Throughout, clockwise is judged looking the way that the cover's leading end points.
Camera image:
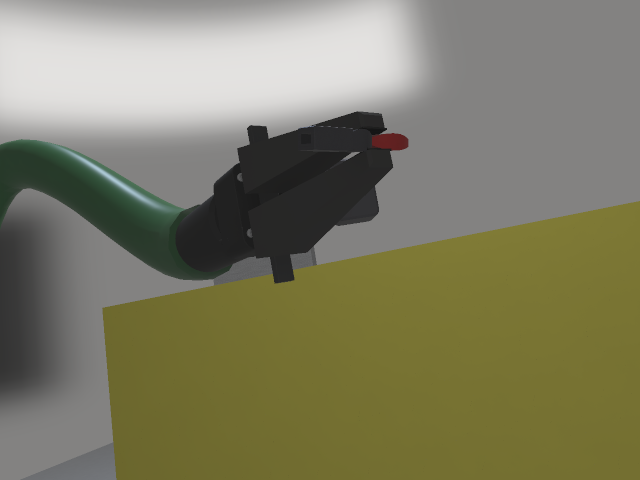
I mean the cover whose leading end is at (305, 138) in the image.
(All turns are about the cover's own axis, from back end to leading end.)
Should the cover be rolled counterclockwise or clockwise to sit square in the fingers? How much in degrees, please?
19 degrees clockwise
